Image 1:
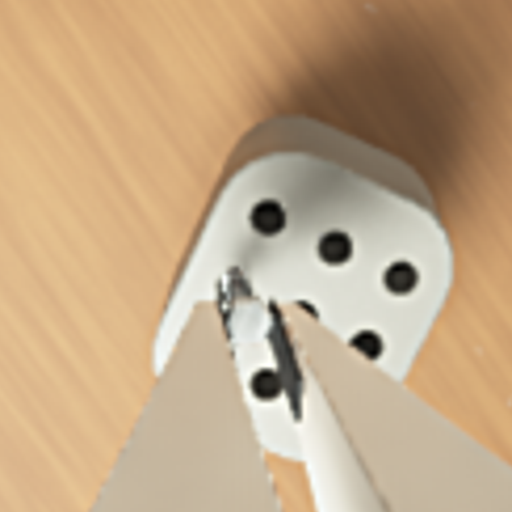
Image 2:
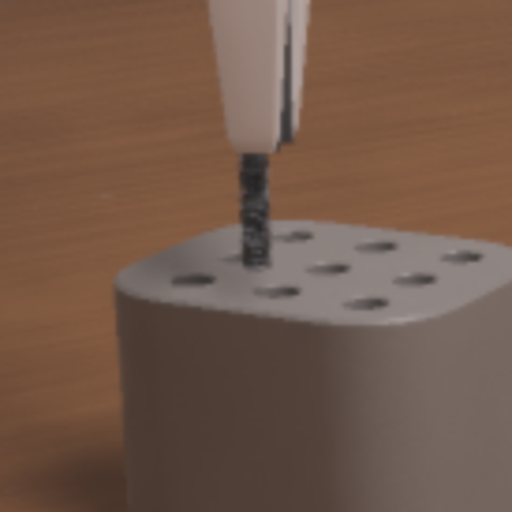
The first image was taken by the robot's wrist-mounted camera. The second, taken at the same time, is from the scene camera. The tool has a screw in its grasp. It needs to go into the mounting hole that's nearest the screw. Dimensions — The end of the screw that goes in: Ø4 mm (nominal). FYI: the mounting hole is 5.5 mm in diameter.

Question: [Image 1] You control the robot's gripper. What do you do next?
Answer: Tilt the screw's tail end 7° left, pivoting on its leading end. Shift the screw 2.4 mm away from the camera. Then slide it straight in.

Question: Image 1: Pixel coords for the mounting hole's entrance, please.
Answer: [234, 288]

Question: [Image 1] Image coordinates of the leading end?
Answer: [235, 278]

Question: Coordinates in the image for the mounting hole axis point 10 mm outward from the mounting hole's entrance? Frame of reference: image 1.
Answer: [231, 308]

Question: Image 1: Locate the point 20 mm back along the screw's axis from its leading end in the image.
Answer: [247, 320]

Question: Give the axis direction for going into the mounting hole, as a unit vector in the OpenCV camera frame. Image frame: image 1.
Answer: [0.09, -0.15, 0.98]

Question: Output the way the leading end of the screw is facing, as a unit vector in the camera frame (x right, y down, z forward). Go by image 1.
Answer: [-0.04, -0.15, 0.99]

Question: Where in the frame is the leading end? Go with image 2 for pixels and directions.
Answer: [256, 268]

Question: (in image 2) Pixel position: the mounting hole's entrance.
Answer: [277, 291]

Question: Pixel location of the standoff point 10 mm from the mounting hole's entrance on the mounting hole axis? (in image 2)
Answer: [273, 210]

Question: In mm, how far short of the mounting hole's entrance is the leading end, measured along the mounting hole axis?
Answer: 2.8 mm

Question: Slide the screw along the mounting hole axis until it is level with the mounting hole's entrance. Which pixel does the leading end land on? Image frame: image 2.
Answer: [257, 290]

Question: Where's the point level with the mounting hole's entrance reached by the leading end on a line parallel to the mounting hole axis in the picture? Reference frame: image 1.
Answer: [236, 272]
